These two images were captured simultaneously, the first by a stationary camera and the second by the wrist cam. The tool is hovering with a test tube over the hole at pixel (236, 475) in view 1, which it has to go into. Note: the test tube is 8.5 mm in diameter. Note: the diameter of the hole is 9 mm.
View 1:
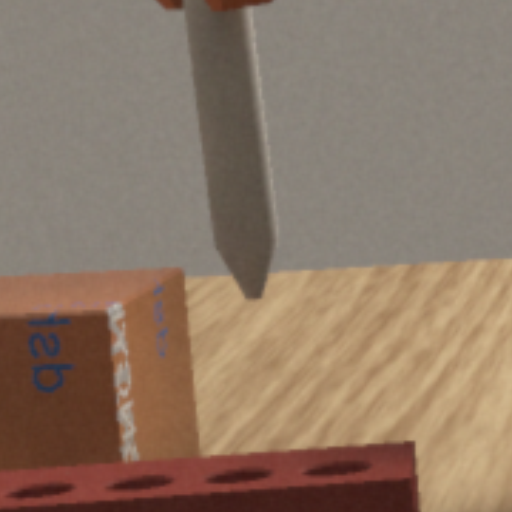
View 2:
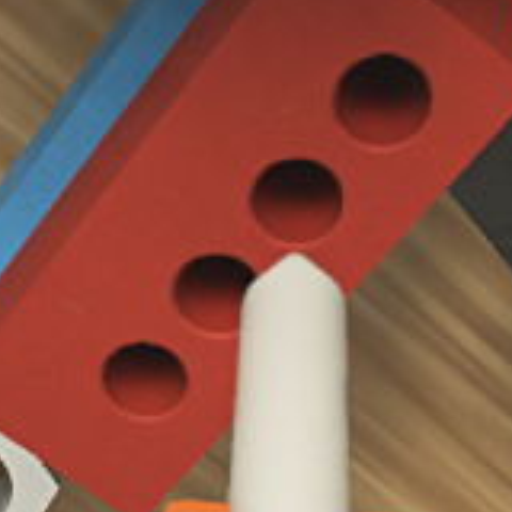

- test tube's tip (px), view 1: (254, 298)
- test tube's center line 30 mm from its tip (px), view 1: (225, 70)
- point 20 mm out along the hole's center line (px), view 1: (223, 324)
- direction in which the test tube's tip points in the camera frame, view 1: [0.10, 0.97, 0.23]
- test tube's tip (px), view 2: (295, 264)
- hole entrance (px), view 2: (296, 203)
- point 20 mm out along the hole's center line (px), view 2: (286, 297)
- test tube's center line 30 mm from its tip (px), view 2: (290, 476)
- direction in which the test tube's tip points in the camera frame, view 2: [0.09, -0.62, 0.78]
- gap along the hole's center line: 22.9 mm
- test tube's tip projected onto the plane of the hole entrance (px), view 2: (306, 159)
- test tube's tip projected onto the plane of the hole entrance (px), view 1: (269, 470)
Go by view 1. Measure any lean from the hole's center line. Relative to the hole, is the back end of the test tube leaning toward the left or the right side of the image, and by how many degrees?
Toward the left side, 2 degrees
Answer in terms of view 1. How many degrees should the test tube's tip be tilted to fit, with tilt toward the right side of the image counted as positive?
-2°
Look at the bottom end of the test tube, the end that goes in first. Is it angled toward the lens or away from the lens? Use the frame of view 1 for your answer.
away
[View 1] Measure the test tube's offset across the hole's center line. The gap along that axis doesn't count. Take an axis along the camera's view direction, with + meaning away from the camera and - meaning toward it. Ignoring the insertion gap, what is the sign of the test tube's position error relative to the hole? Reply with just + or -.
+
